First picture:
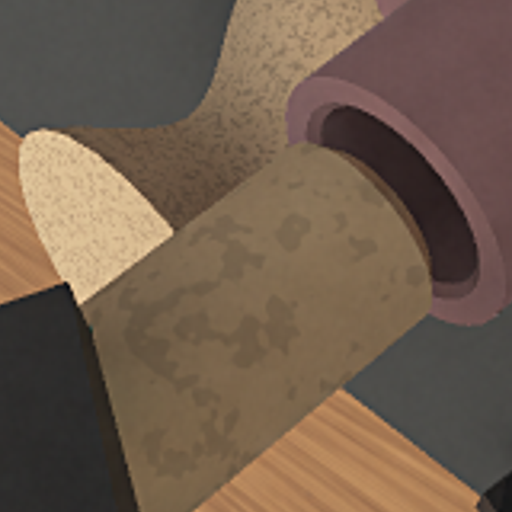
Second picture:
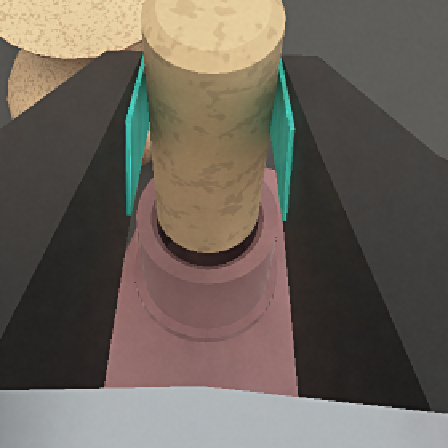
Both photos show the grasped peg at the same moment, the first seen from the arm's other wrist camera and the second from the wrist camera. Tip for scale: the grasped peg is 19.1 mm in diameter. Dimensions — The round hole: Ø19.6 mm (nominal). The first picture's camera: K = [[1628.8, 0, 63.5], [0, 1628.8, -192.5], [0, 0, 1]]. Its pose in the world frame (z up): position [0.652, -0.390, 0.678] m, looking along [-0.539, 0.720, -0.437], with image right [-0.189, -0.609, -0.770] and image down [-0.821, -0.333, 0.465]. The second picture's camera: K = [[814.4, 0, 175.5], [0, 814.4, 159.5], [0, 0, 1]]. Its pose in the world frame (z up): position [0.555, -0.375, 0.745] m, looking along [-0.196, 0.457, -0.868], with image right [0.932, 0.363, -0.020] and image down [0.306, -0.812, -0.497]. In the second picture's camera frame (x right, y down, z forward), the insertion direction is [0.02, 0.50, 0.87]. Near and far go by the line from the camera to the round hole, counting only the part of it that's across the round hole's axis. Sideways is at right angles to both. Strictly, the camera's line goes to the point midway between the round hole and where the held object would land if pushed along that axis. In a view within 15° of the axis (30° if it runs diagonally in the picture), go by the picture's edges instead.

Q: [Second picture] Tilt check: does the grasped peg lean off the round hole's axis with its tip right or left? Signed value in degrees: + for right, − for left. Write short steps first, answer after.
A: Tip at (207, 211)
50 mm back along its center line: (212, 36)
If it were straight, that would be at (212, 47)
The difference has a component of 0.5 px left
At about 7.37 px/mm, that's 0.5 / 7.37 = 0.1 mm
Its rear end leans asin(0.1 / 50) = 0° that way
Answer: 0

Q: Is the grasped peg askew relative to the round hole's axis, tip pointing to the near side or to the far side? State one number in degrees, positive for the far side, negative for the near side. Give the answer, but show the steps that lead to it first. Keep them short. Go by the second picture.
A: Tip at (207, 211)
50 mm back along its center line: (212, 36)
If it were straight, that would be at (212, 47)
The difference has a component of 11.1 px to the far side
At about 5.86 px/mm, that's 11.1 / 5.86 = 1.9 mm
Its rear end leans asin(1.9 / 50) = 2° that way, so its tip points to the near side
Answer: -2
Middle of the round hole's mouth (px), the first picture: (389, 201)
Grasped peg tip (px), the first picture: (370, 218)
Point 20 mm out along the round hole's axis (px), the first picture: (235, 329)
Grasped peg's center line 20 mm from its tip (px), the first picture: (209, 346)
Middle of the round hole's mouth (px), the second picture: (207, 216)
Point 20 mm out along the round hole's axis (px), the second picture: (208, 165)
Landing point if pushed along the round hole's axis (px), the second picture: (207, 217)
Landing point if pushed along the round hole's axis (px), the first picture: (390, 202)

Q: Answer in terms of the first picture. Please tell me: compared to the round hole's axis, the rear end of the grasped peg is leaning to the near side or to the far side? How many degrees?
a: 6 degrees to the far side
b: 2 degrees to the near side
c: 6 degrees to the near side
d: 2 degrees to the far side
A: d

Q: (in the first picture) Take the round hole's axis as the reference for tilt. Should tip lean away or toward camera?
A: away
